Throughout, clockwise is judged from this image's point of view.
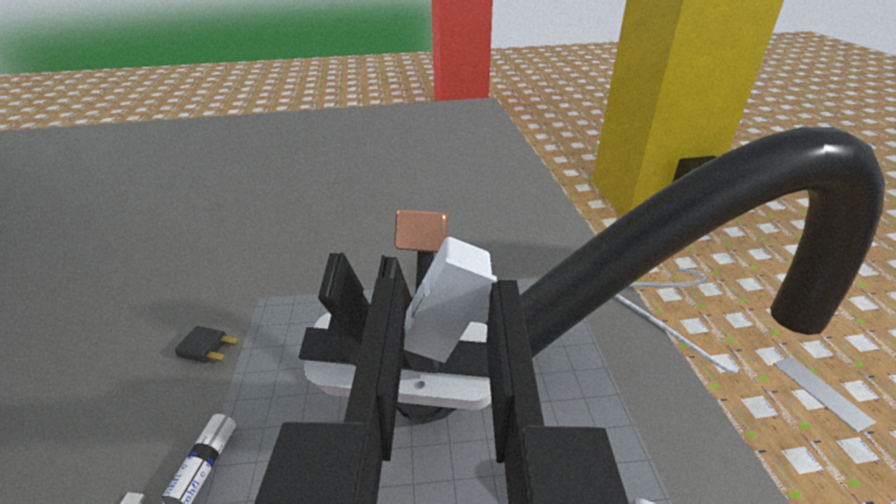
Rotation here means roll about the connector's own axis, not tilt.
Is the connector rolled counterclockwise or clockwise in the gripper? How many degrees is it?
clockwise, 23.6°

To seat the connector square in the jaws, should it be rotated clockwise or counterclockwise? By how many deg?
counterclockwise, 23.6°
